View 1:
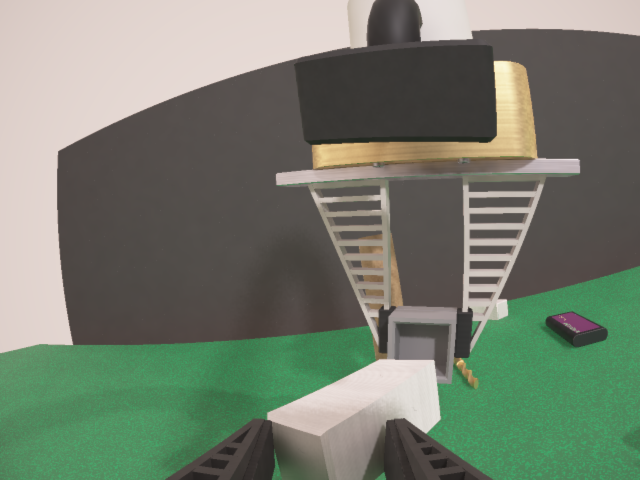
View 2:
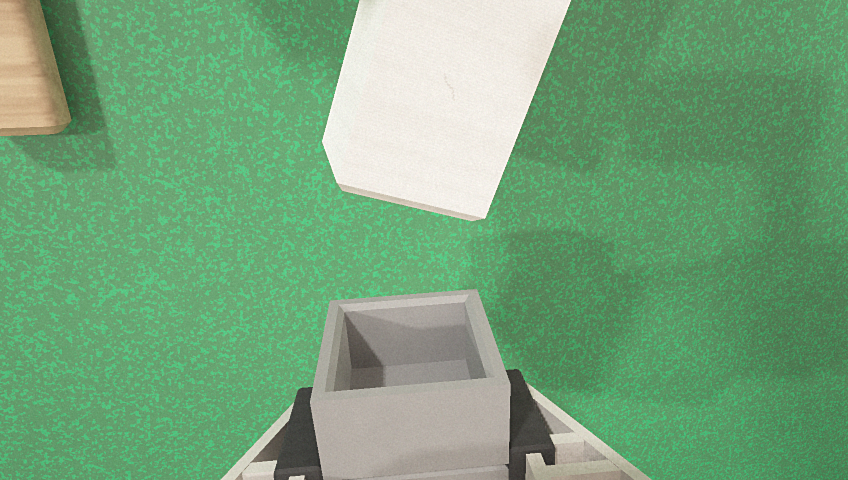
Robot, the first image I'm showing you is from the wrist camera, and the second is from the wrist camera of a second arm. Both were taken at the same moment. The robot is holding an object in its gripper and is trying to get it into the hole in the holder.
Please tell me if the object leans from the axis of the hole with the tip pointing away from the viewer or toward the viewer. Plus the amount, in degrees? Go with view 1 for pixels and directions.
7° toward
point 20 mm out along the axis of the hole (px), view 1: x=413, y=369
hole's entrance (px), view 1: x=420, y=351

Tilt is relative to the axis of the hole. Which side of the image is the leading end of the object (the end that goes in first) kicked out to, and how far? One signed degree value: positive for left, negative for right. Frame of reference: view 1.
-20°

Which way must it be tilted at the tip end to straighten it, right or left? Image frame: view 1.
left
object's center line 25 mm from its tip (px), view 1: x=367, y=418

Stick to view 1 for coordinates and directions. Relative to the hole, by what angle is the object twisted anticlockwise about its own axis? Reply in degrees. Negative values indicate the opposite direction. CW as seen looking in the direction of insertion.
11

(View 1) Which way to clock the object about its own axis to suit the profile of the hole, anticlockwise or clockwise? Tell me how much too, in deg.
11° clockwise
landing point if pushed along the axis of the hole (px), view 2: x=405, y=318

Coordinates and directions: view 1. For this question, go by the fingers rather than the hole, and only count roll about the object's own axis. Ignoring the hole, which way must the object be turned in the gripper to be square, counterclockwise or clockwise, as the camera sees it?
It must be turned clockwise in the gripper.

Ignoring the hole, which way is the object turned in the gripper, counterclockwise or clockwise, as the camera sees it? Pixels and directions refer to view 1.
It's turned counterclockwise in the gripper.
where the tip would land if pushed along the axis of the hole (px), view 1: x=419, y=363
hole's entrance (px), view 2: x=407, y=336
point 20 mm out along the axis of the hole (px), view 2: x=398, y=220
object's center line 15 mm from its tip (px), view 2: x=426, y=87
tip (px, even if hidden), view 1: x=411, y=387

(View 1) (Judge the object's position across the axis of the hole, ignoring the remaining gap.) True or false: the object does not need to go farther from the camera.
True
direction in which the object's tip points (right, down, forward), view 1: [0.70, -0.04, 0.71]
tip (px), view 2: x=395, y=184
